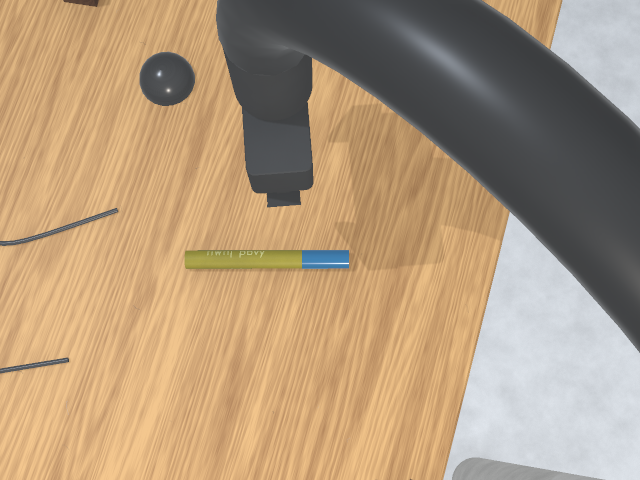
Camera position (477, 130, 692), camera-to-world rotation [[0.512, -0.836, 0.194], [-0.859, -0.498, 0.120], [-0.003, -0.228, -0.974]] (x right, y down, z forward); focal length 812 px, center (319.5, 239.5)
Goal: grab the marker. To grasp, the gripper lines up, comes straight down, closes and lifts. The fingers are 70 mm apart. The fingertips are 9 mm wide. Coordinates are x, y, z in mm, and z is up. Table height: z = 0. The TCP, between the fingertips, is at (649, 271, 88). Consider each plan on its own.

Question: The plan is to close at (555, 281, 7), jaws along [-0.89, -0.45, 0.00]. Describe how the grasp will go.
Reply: It's held firmly, and lifts cleanly.

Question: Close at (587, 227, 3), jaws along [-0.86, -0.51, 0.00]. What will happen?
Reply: It's held firmly, and lifts cleanly.

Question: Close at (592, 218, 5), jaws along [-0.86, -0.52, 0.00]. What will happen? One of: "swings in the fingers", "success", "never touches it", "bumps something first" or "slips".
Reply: success

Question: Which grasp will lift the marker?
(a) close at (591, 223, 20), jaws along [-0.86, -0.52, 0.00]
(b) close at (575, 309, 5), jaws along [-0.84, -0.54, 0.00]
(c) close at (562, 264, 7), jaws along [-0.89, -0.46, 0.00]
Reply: (c)

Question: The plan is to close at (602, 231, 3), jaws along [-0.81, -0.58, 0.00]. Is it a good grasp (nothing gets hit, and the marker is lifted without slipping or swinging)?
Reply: Yes

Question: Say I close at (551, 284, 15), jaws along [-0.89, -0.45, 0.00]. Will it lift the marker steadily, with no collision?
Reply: No

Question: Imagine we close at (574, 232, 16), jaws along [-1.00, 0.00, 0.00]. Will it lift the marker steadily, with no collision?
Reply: No

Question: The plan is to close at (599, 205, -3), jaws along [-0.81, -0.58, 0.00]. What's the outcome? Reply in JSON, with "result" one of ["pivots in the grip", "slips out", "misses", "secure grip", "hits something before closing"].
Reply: {"result": "hits something before closing"}

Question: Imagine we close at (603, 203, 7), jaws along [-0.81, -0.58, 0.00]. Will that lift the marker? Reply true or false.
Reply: true
